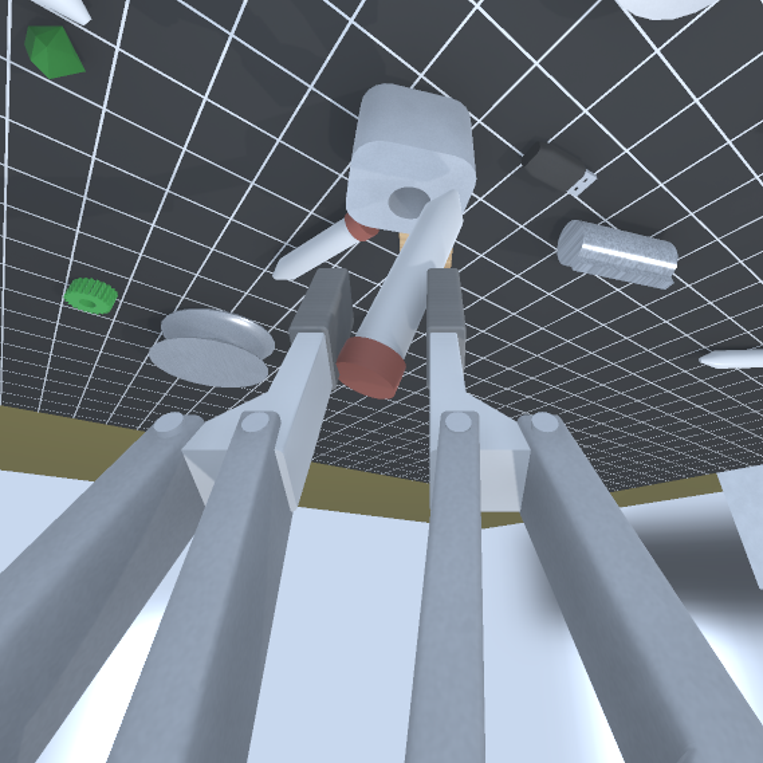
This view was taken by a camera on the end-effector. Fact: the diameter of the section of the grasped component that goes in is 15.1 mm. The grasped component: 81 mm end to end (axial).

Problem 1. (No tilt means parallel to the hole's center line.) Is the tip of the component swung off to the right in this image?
Yes.
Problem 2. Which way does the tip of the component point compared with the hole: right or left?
Right
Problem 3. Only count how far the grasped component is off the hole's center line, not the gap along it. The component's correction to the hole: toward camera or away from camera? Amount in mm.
Away from camera, 15.7 mm.
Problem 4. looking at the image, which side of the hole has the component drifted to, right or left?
right
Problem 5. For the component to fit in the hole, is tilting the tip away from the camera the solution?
No
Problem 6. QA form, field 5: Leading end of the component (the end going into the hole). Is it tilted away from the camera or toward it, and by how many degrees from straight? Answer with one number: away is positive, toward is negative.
2°
